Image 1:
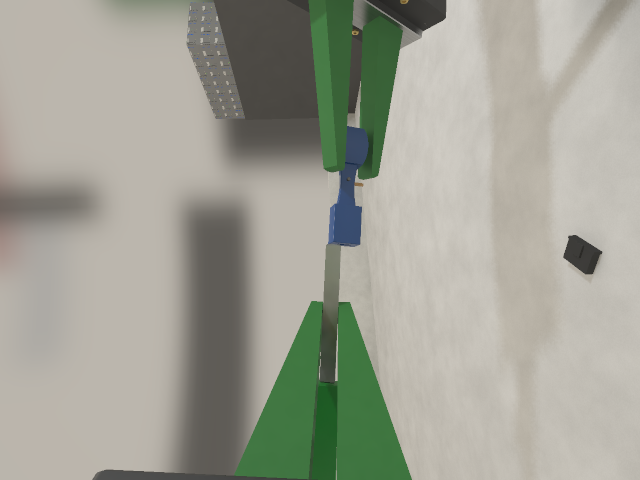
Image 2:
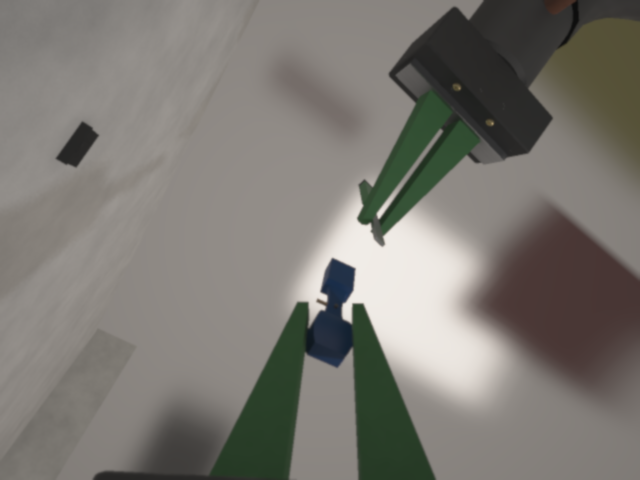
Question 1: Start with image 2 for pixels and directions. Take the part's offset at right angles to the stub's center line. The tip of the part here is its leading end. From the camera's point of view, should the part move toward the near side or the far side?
Toward the near side.

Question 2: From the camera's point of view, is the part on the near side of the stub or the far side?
The far side.

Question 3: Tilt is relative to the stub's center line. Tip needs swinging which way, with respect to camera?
Away from the camera.

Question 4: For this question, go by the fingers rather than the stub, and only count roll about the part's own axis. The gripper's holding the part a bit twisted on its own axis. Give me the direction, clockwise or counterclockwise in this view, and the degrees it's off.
Clockwise, 25°

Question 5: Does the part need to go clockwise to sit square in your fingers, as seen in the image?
No

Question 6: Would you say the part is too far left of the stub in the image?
Yes

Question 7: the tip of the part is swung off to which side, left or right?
right

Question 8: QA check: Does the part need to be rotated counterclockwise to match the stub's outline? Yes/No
No
